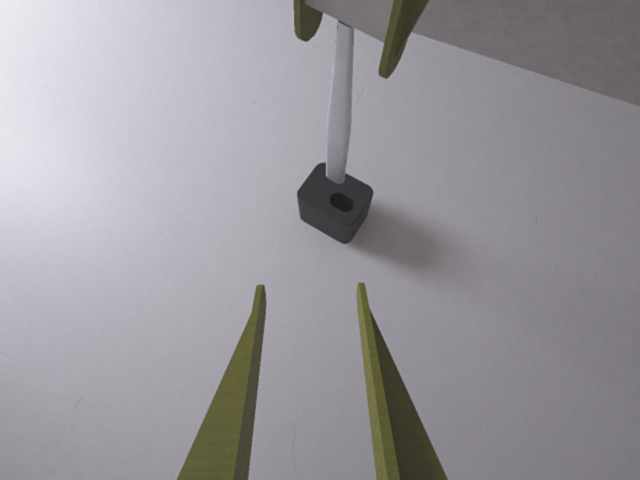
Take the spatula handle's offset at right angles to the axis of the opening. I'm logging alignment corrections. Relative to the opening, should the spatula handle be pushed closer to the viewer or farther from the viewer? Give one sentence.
It should be pushed closer to the viewer.
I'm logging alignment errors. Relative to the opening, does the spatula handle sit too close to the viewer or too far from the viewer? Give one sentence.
It sits too far from the viewer.
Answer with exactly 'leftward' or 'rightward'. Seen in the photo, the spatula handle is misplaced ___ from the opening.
leftward
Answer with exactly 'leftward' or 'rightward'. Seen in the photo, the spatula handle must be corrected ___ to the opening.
rightward
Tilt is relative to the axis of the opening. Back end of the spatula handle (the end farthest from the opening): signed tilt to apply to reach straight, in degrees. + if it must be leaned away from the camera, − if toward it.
7°
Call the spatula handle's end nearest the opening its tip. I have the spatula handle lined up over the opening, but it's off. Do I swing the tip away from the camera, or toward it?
Toward the camera.
